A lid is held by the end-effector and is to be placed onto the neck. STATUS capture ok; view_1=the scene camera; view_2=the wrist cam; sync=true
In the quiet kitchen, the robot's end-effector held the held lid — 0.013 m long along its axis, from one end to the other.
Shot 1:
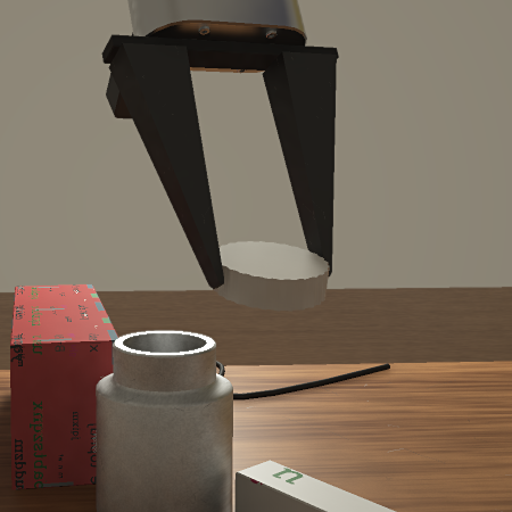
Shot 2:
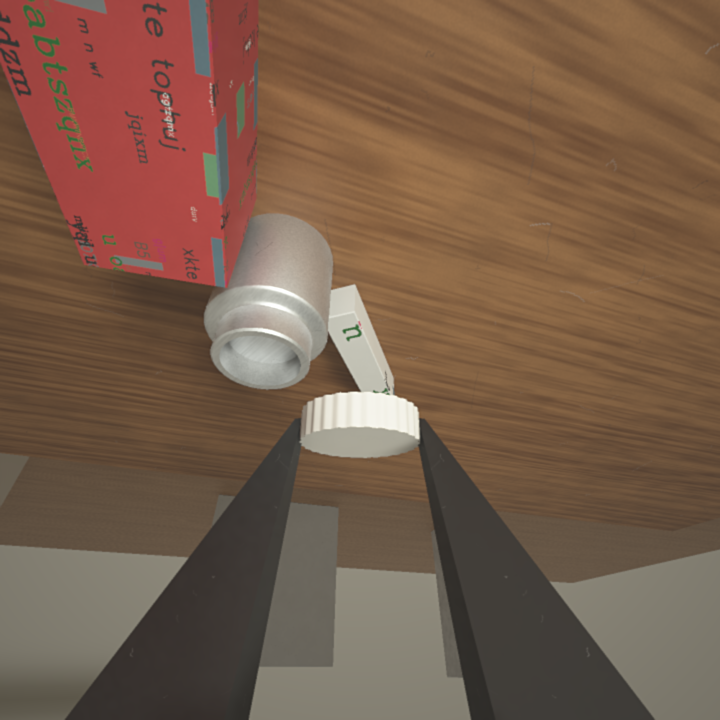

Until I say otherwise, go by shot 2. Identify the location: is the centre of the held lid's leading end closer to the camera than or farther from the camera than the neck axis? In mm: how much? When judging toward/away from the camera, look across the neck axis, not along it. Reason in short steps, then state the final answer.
Shot 2: leading end at (360,413), neck at (260,362)
Shot 1: leading end at (267,288), neck at (164,342)
Let g be the gap along the axis, d the offset away from shot 2's camera, and s the offset to the right in shot 2
s ≈ 45.0 mm
In shot 2 it looks 13.3 mm out along the axis: 0.8 g + 0.59 d - 0.1 s = 13.3
In shot 1 it looks 22.8 mm out along the axis: 0.97 g - 0.23 d + 0.05 s = 22.8
Solving: g = 21.4 mm, d = 1.1 mm
Final answer: Farther, 1.1 mm
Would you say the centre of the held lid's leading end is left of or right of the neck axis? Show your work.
Leading end at (360,413), neck at (260,362)
Gap along the axis ≈ 21.2 mm
Pushed straight on, it lands at (360,373)
Its miss has a component of 99.9 px right
Scale that way ≈ 2.22 px/mm
Offset = 99.9 / 2.22 = 45.0 mm
Final answer: Right
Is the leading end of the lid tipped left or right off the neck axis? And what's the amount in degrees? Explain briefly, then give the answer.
Leading end at (360,413)
10 mm back along its center line: (359,436)
If it were straight, that would be at (360,434)
The difference has a component of 0.6 px right
At about 2.4 px/mm, that's 0.6 / 2.4 = 0.2 mm
Its back end leans asin(0.2 / 10) = 1° that way, so its leading end points left
Final answer: Left, 1 degree
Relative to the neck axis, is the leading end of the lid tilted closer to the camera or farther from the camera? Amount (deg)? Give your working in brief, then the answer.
Leading end at (360,413)
10 mm back along its center line: (359,436)
If it were straight, that would be at (360,434)
The difference has a component of 2.4 px farther from the camera
At about 1.19 px/mm, that's 2.4 / 1.19 = 2.0 mm
Its back end leans asin(2.0 / 10) = 12° that way, so its leading end points closer to the camera
Final answer: Closer, 12 degrees
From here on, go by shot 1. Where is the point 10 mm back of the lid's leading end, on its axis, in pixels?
(269,266)
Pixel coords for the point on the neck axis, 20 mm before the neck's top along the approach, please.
(164,295)
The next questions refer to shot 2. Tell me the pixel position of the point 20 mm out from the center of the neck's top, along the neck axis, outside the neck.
(252,400)
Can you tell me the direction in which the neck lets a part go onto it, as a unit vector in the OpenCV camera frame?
[0.00, -0.78, 0.63]
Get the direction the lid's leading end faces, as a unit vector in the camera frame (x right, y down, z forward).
[0.01, -0.89, 0.45]
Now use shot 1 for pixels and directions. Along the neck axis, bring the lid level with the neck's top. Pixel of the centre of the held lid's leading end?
(266,337)
